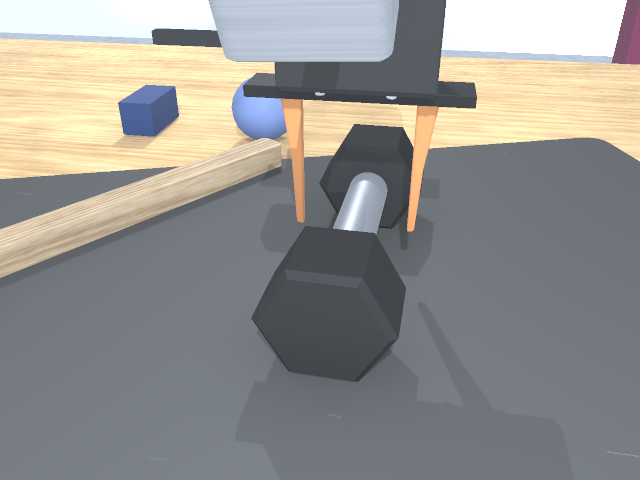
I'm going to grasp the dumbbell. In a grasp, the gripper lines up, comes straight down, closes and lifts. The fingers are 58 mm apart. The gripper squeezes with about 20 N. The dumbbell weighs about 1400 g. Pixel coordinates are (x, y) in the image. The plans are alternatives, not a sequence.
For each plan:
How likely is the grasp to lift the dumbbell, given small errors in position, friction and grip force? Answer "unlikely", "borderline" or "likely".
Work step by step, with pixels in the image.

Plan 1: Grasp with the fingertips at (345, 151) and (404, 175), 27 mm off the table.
Way in: a finger hits the dumbbell at (405, 143).
Answer: unlikely

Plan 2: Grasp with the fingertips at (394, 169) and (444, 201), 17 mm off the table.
Way in: clear.
The fingers overlap it by 25 mm from their tips.
They meet a corner or a slope.
That's too steep for friction to hold.
Answer: unlikely

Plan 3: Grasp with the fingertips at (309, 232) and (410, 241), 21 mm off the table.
Way in: clear.
The fingers overlap it by 19 mm from their tips.
Width at the pads: 23 mm
Once gripped, the pads press on it head-on.
Weight: about 1400 g
Center of mass: (356, 227), 1 mm horizontally from the middle of where it's gripped
The pads can hold that.
Answer: likely
